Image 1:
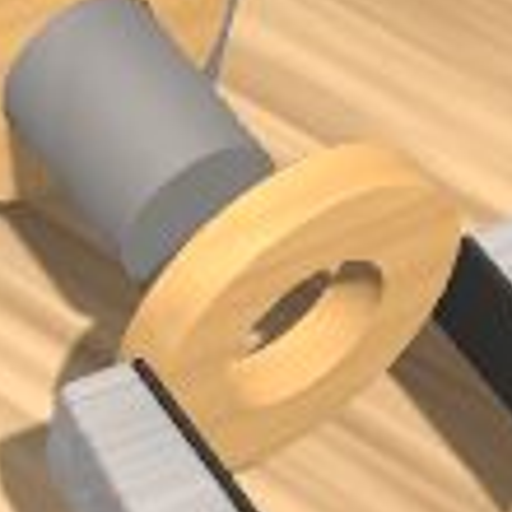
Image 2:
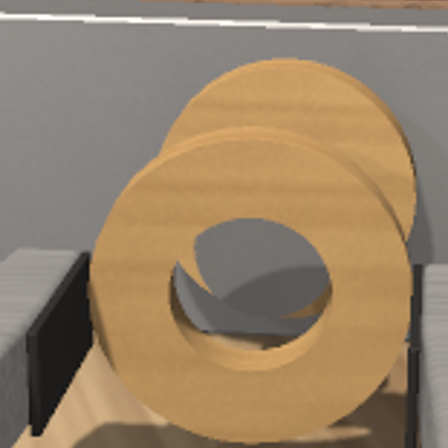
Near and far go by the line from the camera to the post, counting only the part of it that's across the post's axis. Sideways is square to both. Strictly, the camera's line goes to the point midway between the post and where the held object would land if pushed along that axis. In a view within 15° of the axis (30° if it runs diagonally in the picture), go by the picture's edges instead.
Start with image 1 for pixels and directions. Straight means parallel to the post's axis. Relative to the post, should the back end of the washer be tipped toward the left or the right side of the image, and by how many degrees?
Toward the left side, 3 degrees
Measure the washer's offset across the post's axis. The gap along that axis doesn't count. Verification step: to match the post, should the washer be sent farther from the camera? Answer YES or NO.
YES
